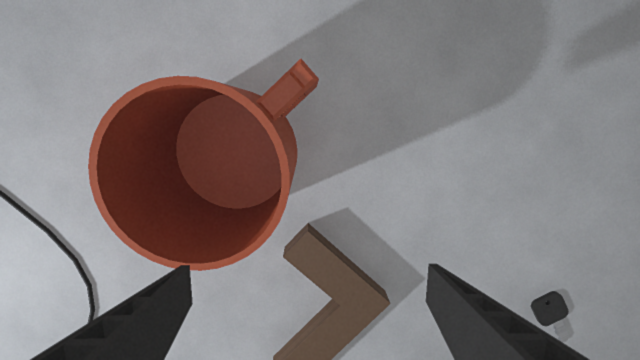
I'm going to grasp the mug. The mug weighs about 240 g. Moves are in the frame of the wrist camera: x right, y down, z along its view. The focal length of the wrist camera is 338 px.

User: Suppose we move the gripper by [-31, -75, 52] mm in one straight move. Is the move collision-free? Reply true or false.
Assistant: false
